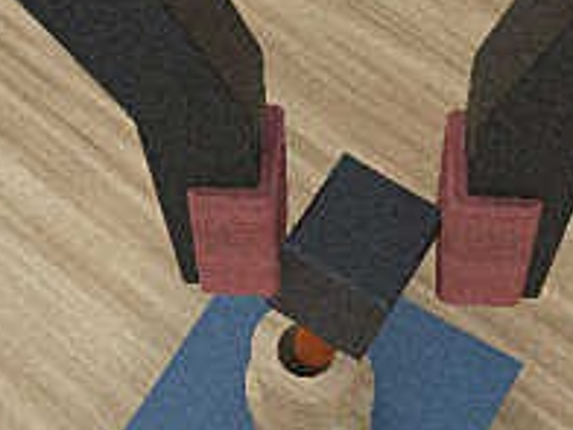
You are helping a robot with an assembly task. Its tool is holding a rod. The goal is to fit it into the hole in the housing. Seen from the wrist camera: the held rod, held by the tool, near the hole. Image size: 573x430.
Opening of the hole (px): [306, 349]
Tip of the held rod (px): [315, 345]
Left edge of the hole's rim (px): [276, 351]
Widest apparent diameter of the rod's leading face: 43 px
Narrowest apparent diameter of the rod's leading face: 41 px
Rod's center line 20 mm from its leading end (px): [338, 293]
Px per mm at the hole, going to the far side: 7.6
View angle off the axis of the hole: 17 degrees
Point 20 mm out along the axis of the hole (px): [300, 295]
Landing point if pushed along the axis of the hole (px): [315, 349]
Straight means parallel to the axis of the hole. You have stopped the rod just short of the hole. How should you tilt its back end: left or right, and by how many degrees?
Left, 8°
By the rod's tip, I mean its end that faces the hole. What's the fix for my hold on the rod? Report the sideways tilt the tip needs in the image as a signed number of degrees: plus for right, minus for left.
8°
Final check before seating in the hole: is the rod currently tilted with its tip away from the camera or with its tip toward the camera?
It is tilted with its tip 2° away from the camera.
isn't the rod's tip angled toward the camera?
no
